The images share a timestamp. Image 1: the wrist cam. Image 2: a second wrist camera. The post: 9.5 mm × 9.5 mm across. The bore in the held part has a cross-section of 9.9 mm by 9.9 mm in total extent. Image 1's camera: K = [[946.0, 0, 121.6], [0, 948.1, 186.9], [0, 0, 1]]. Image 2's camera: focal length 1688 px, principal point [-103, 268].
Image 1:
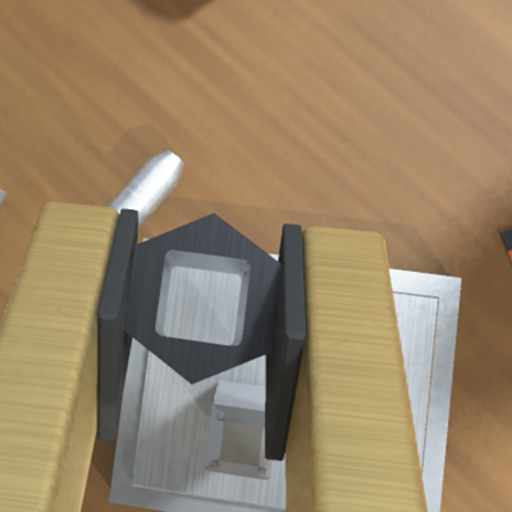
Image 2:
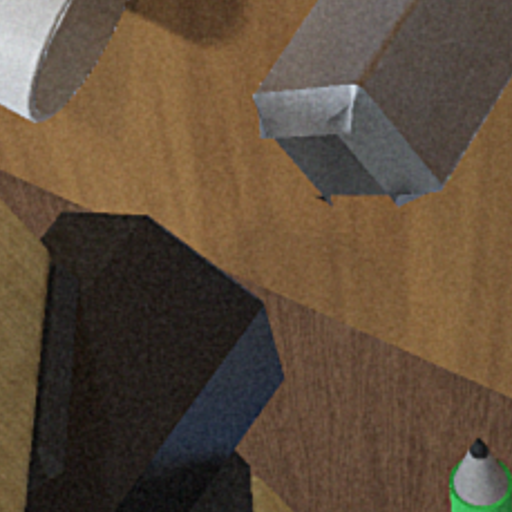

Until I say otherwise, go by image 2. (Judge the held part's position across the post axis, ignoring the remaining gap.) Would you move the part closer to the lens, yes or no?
Yes
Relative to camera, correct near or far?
Near
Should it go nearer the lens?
Yes
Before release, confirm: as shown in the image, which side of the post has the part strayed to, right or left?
Left
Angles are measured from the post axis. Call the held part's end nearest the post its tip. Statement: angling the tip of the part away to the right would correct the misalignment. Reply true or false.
false
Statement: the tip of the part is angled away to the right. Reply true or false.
true
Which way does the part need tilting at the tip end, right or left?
Left
